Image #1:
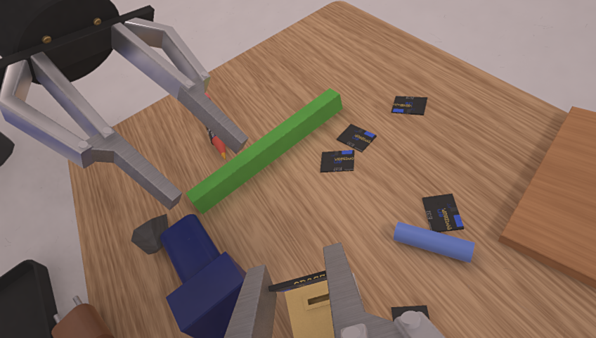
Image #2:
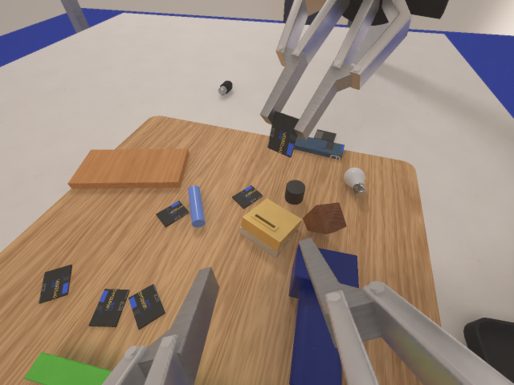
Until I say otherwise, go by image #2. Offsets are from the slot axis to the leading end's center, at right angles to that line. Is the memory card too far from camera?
Yes
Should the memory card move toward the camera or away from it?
toward
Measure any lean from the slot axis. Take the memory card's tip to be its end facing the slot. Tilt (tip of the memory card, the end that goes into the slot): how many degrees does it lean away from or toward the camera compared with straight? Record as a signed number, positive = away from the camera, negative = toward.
-7°
